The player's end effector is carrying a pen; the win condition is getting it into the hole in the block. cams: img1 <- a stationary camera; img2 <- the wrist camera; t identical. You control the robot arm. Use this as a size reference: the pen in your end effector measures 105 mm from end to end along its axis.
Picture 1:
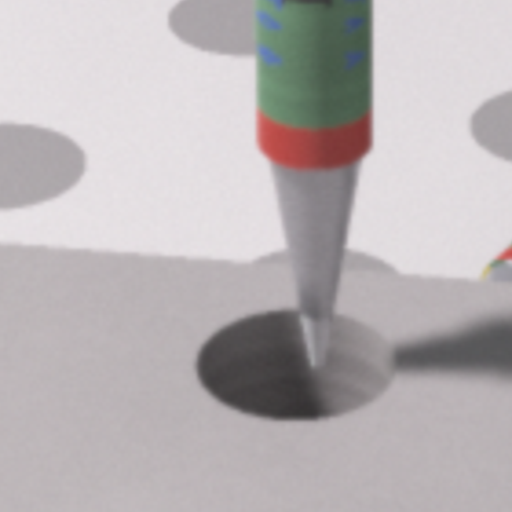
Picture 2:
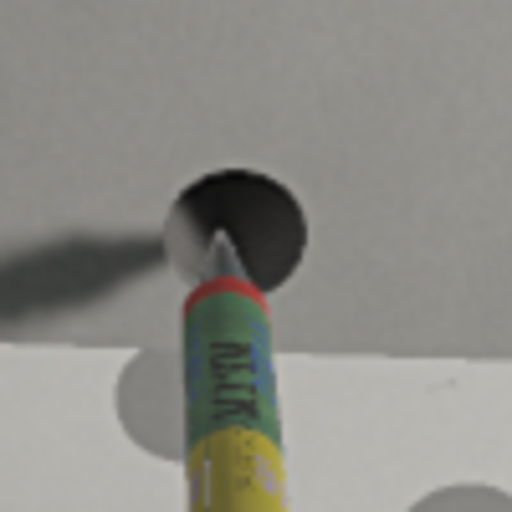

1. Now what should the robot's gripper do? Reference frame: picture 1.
It's lined up and straight, so push it straight in.
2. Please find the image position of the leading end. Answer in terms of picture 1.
(317, 365)
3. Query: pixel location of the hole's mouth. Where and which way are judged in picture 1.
(296, 363)
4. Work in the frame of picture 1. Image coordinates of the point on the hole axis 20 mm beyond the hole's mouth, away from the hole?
(293, 103)
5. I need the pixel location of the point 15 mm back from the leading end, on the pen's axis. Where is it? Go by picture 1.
(315, 170)
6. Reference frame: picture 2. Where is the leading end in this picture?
(219, 233)
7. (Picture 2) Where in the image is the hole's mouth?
(235, 236)
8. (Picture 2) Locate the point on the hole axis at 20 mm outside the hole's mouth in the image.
(242, 332)
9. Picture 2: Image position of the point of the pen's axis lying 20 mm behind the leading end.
(226, 331)
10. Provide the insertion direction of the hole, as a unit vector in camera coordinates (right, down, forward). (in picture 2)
[-0.05, -0.54, 0.84]
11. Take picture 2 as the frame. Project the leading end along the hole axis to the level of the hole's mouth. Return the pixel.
(219, 233)
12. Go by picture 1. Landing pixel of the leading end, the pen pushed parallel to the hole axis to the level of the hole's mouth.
(317, 367)
